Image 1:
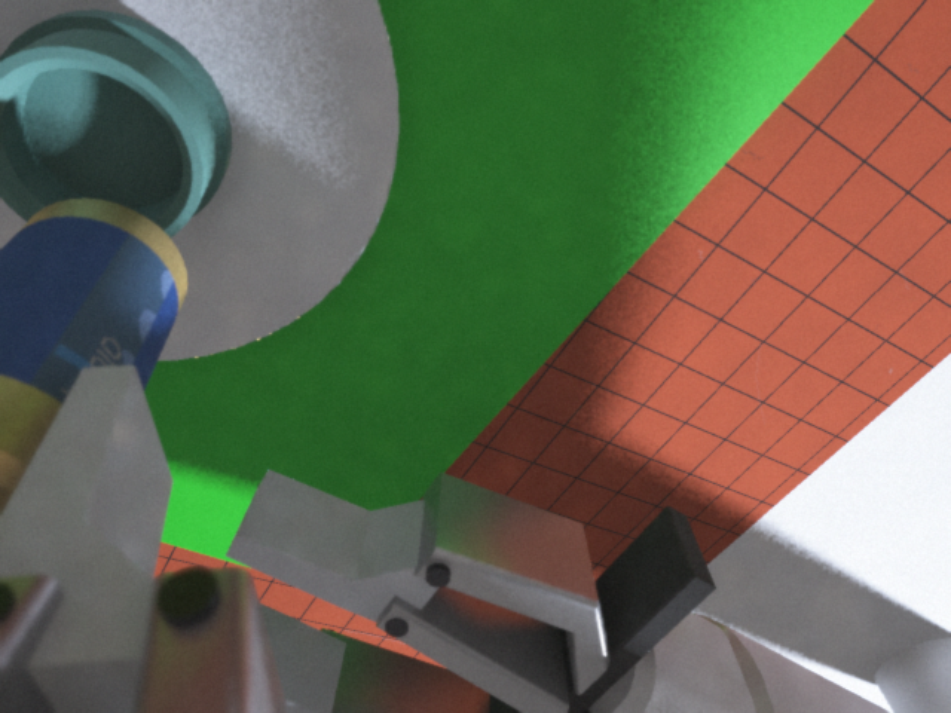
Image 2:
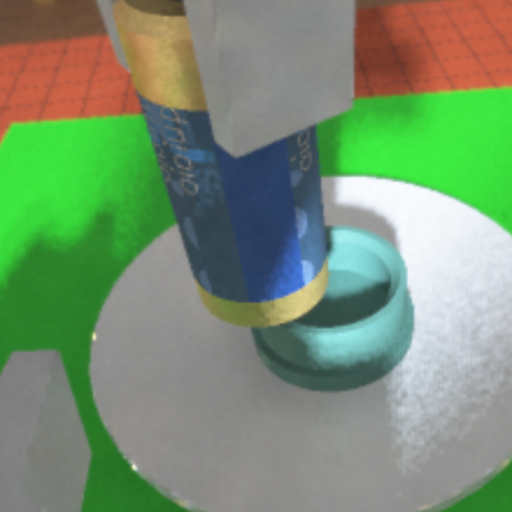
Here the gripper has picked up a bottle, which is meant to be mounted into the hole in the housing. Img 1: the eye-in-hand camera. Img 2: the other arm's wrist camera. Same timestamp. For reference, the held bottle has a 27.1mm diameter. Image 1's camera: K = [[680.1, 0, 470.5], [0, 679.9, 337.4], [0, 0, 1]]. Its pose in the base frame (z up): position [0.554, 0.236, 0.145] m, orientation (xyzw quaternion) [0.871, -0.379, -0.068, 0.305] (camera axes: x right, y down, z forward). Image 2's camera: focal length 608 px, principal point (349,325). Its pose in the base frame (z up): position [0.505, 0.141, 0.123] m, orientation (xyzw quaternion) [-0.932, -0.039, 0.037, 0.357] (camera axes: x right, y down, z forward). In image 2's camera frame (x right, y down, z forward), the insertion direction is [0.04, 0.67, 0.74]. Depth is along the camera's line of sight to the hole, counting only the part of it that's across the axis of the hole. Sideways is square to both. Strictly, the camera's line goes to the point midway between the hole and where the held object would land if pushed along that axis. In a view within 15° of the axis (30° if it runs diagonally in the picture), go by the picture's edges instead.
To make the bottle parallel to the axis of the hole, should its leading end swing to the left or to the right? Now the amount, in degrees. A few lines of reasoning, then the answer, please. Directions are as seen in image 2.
Leading end at (265,286)
20 mm back along its center line: (250,208)
If it were straight, that would be at (250,209)
The difference has a component of 0.2 px to the right
At about 5.4 px/mm, that's 0.2 / 5.4 = 0.0 mm
Its back end leans asin(0.0 / 20) = 0° that way
So: 0 degrees
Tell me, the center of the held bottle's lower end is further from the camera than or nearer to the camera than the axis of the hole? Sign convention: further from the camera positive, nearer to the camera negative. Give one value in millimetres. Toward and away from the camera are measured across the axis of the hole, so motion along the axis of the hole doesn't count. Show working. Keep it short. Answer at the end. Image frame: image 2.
Image 2: leading end at (265,286), hole at (328,275)
Image 1: leading end at (109,265), hole at (90,159)
Let g be the gap along the axis, d the offset away from image 2's camera, and s the offset to the right in image 2
s ≈ -14.2 mm
In image 2 it looks -1.2 mm out along the axis: 0.73 g + 0.68 d + 0.05 s = -1.2
In image 1 it looks 12.9 mm across the axis (right is positive): -0.94 d - 0.33 s = 12.9
Solving: g = 7.5 mm, d = -8.7 mm
So: -8.7
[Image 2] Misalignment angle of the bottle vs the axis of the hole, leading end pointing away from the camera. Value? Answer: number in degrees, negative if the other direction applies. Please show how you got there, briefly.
Leading end at (265,286)
20 mm back along its center line: (250,208)
If it were straight, that would be at (250,209)
The difference has a component of 0.6 px further from the camera
At about 3.23 px/mm, that's 0.6 / 3.23 = 0.2 mm
Its back end leans asin(0.2 / 20) = 1° that way, so its leading end points nearer to the camera
So: -1
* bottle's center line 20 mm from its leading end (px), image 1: (66,329)
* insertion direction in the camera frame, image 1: [-0.11, -0.58, 0.81]
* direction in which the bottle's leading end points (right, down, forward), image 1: [-0.11, -0.58, 0.81]
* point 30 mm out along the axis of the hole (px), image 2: (318,162)
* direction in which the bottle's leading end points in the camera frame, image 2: [0.04, 0.68, 0.74]
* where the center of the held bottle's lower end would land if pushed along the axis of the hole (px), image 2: (270,310)
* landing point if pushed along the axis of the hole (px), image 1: (121,245)
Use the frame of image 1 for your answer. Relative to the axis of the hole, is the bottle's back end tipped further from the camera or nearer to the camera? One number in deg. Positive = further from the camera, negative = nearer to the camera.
0
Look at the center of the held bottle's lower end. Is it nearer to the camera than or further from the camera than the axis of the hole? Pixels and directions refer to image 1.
further
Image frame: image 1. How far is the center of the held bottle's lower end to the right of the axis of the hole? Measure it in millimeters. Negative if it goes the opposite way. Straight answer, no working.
12.0
